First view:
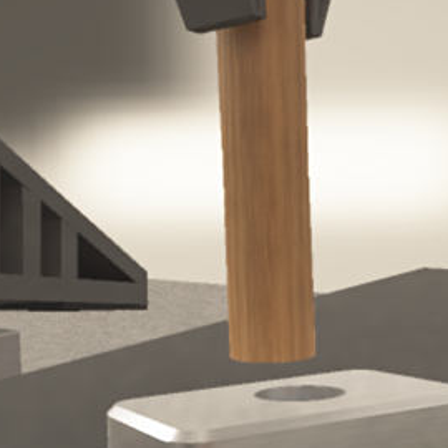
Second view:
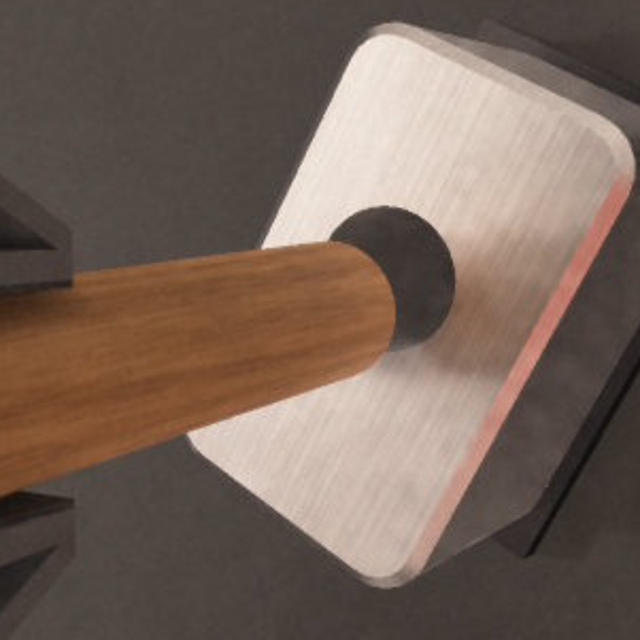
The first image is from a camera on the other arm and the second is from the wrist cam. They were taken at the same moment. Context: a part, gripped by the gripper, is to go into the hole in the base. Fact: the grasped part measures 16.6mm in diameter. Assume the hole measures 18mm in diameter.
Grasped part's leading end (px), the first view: (272, 355)
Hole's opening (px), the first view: (299, 393)
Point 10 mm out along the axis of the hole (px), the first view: (297, 342)
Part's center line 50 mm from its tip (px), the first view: (262, 94)
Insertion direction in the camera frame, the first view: [0.06, 1.00, 0.07]
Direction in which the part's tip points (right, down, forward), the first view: [0.05, 0.99, 0.11]
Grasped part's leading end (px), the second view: (329, 309)
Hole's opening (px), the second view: (385, 278)
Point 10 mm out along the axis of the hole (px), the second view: (349, 283)
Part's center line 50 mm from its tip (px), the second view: (91, 365)
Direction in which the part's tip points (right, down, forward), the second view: [0.57, -0.02, 0.82]
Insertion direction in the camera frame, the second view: [0.60, 0.01, 0.80]
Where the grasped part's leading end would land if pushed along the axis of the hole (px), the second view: (358, 305)
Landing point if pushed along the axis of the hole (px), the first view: (274, 394)

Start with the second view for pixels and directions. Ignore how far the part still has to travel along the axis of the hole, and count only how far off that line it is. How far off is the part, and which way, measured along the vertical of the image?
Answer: 2.8 mm toward the bottom

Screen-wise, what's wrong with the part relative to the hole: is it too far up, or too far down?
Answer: It's too far down on the screen.

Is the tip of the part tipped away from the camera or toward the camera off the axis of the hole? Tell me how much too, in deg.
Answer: Away, 1 degree

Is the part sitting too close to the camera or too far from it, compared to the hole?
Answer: Too far

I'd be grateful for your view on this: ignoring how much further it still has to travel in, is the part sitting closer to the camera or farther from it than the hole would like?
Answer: farther

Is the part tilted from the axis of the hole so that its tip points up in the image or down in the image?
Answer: Up

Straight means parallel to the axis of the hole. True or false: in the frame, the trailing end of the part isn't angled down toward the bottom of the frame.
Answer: False
